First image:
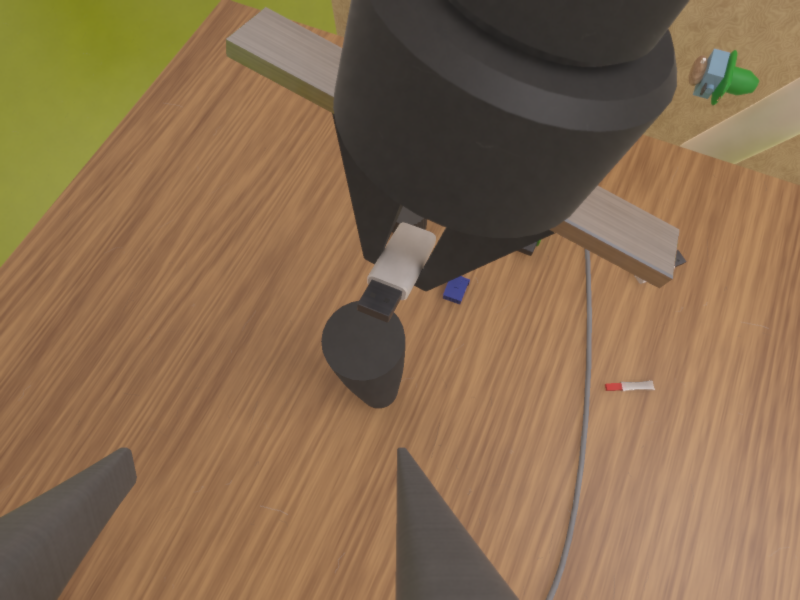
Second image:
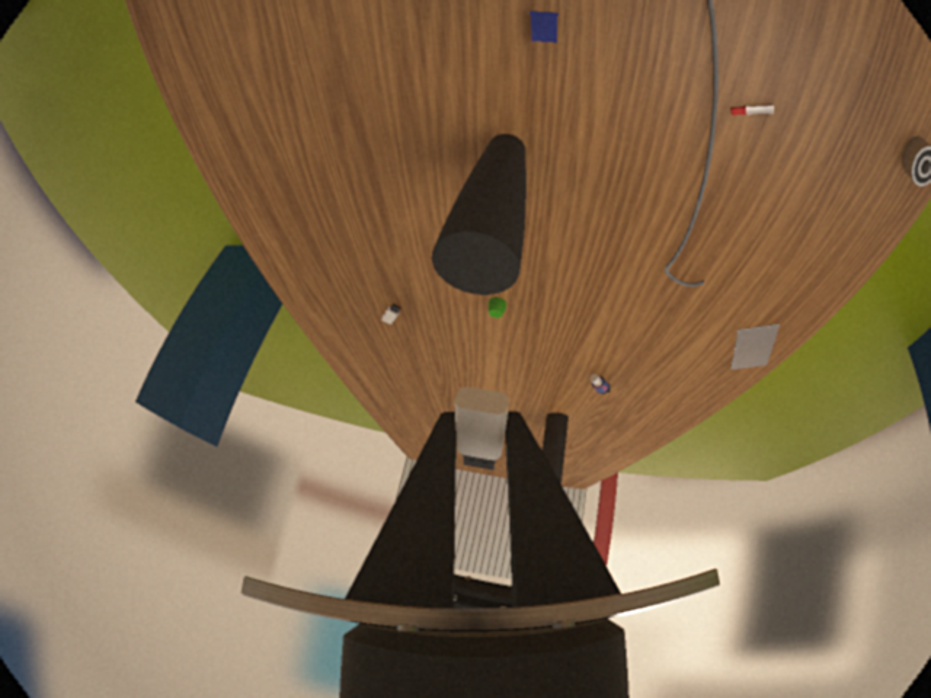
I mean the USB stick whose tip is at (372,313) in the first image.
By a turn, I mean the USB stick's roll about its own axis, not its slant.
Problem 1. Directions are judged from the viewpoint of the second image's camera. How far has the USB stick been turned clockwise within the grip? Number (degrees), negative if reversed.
12.3
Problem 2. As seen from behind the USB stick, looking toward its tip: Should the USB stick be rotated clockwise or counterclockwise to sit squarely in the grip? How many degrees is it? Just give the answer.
Counterclockwise, 12.3 deg
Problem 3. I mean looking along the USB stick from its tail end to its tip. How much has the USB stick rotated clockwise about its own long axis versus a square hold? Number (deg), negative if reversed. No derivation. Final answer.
12.3
